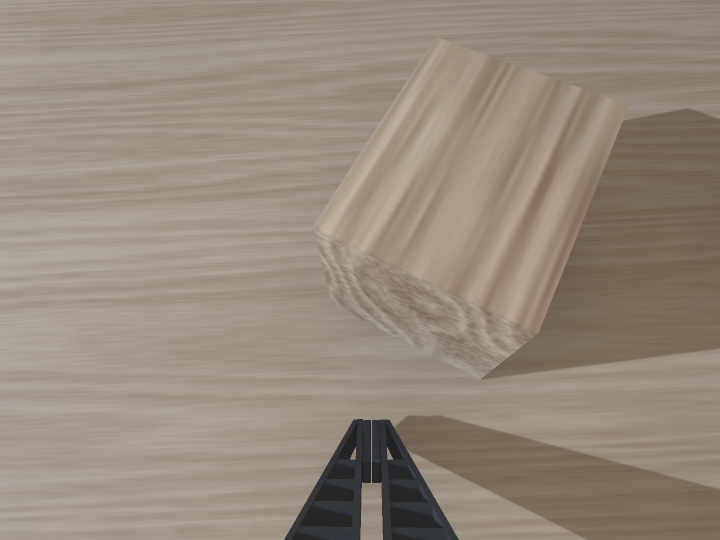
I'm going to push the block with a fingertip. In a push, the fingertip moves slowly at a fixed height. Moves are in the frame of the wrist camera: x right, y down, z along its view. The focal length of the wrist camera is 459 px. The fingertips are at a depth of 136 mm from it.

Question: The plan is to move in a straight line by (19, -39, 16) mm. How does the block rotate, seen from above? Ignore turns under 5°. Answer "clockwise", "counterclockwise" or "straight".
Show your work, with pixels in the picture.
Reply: The push goes from (371, 429) to (427, 294).
In the picture, it goes mostly up.
The center of mass is at (459, 219). Projected to the push's height, it's at (448, 249).
The push's line passes through the center of mass.
Pushing up, through the center of mass, slides it with almost no turn.
Answer: straight
